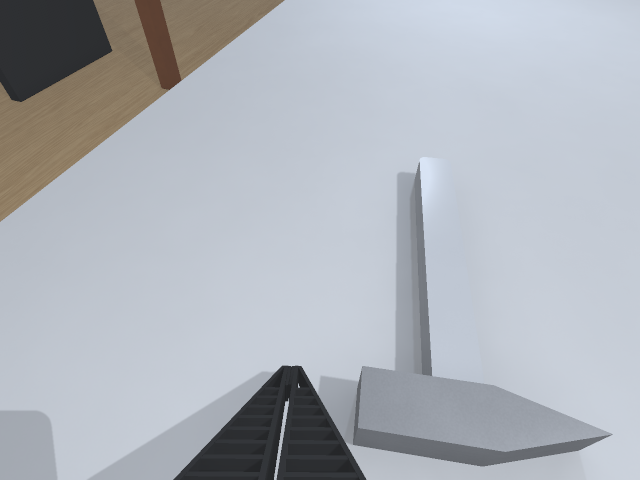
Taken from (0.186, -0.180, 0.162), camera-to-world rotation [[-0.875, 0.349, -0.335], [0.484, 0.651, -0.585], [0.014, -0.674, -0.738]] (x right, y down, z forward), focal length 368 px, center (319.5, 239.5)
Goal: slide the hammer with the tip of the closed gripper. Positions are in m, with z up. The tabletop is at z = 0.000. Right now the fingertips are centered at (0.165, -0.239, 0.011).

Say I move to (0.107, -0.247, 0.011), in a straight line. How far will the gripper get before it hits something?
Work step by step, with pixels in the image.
Path of the gripper's tip: (291, 373) to (392, 302)
Height above the table: 0.011 m to 0.011 m
After 0.023 m, a finger hits the hammer at (362, 375).
Answer: About 0.023 m

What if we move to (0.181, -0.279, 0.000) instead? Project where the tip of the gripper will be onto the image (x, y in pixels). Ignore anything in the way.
(226, 328)

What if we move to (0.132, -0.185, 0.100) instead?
(563, 345)
